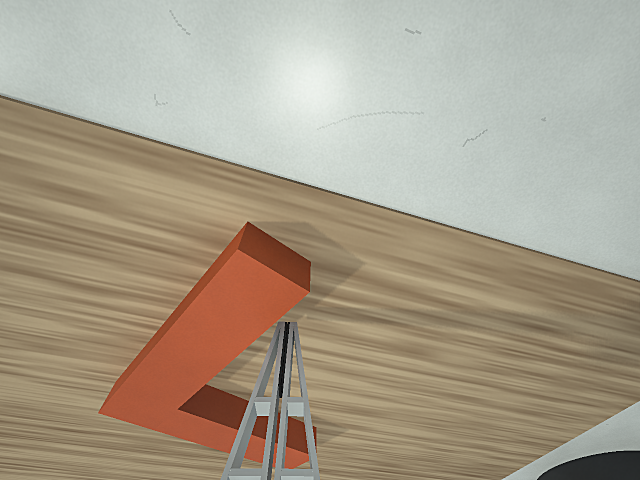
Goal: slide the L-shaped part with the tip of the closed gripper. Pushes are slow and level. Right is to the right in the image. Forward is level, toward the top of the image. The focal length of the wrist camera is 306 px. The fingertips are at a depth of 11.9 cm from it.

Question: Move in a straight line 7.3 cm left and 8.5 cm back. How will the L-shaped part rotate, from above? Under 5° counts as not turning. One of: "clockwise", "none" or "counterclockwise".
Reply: none
